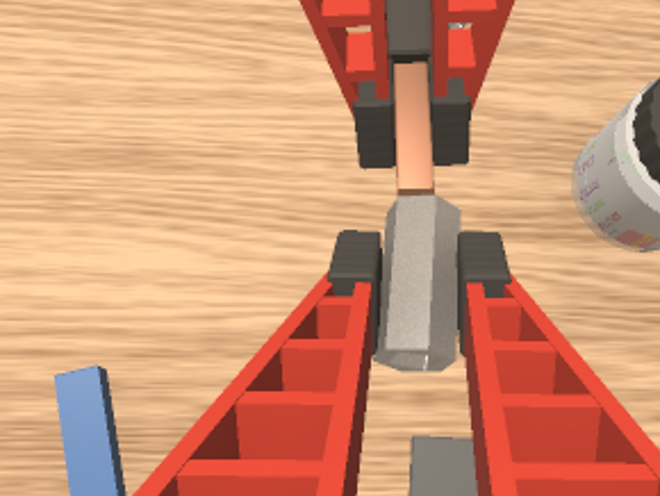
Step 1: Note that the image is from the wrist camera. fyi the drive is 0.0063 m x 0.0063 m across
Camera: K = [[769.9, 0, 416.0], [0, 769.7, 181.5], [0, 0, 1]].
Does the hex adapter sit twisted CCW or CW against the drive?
It sits twisted 18.5° CW.
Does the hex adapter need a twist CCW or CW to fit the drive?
It needs an 18.5° twist CCW.
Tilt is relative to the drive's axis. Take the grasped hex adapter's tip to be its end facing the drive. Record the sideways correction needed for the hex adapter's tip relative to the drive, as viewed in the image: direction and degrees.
Left, 5.6°
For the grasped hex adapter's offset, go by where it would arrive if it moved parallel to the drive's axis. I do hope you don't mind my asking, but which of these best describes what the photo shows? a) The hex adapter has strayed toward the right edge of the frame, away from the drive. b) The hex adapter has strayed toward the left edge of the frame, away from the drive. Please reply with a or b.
a
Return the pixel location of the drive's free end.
(415, 197)
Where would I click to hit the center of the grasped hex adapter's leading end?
(423, 210)
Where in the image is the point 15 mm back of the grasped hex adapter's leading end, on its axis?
(418, 292)
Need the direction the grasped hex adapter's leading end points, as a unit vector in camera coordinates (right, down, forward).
[0.06, -0.86, 0.50]
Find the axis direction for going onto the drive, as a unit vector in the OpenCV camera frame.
[-0.04, -0.86, 0.50]
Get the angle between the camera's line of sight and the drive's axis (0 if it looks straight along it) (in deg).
60.9°
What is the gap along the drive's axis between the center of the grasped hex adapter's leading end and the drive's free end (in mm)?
2.2 mm
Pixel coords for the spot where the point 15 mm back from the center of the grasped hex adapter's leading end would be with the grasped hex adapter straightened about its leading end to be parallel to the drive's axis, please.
(427, 292)
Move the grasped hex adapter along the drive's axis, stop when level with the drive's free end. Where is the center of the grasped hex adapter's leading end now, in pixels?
(423, 199)
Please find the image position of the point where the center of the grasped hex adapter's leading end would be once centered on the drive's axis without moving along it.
(416, 209)
